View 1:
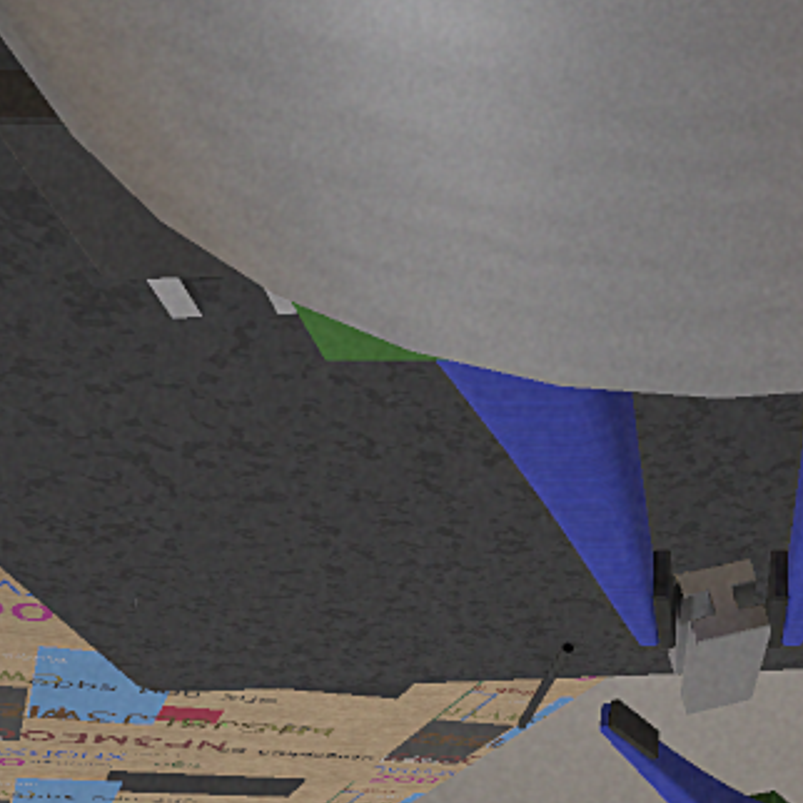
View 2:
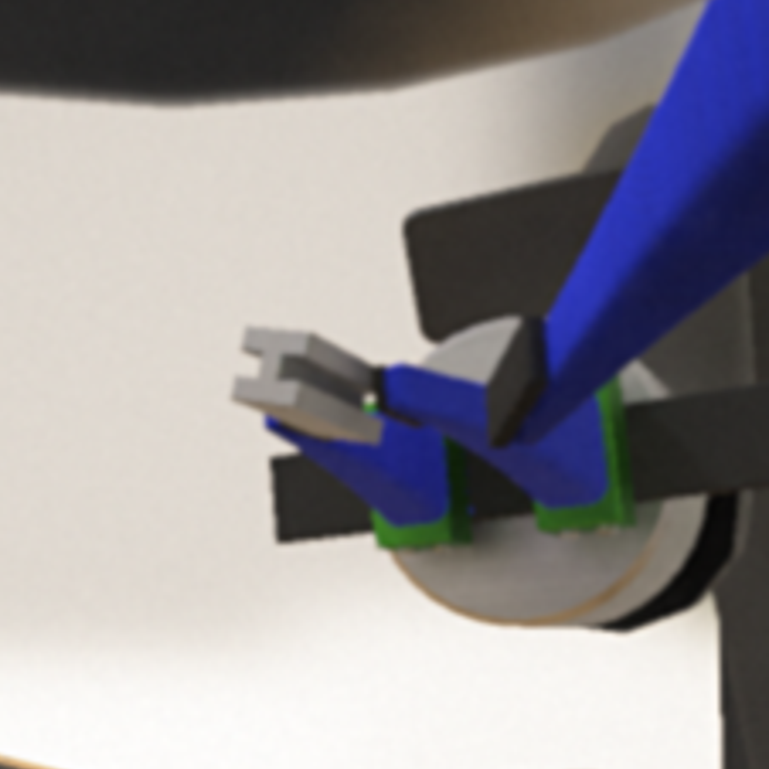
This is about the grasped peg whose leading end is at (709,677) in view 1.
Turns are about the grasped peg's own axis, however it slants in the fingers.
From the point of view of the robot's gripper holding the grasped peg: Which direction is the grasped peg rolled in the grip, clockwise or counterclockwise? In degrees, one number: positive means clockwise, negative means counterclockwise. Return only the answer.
-16
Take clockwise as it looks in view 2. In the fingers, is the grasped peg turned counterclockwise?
no
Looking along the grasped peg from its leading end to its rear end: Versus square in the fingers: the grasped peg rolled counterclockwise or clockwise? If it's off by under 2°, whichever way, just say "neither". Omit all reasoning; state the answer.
clockwise
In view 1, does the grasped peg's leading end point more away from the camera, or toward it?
away
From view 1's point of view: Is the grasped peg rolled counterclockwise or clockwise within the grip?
counterclockwise
